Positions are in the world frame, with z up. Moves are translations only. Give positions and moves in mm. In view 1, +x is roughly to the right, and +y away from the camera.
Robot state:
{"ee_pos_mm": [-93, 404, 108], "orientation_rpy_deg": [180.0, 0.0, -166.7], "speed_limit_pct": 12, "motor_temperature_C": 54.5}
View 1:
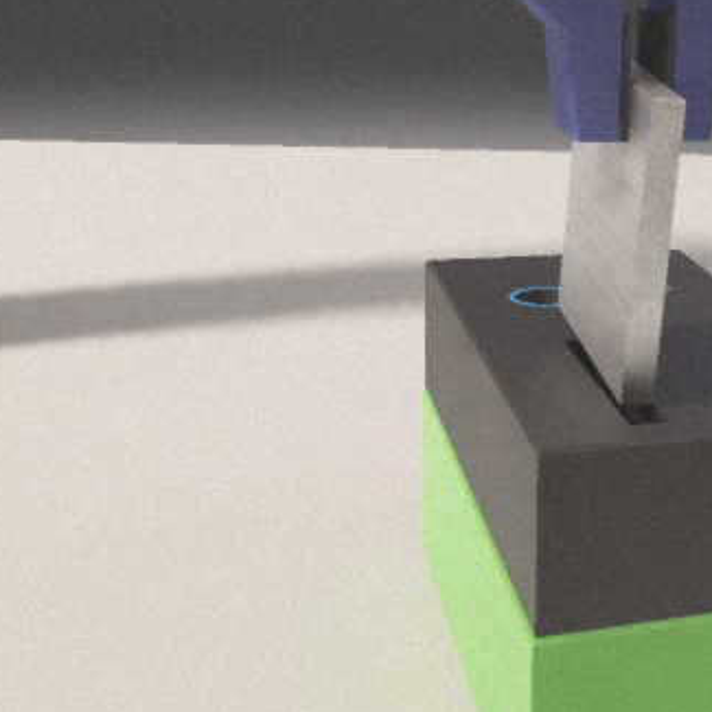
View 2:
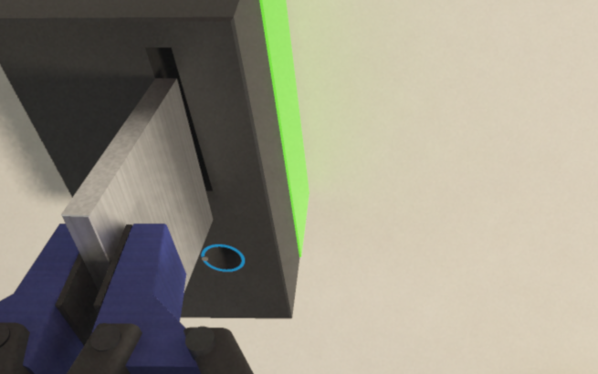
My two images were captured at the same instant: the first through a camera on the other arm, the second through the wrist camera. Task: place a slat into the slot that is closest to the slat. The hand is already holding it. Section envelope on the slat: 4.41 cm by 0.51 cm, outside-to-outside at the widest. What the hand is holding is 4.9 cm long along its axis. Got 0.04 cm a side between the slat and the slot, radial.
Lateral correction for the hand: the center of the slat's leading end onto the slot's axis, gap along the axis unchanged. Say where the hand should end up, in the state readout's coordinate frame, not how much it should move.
[-91, 397, 108]
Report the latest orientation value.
[180.0, 0.0, -166.7]
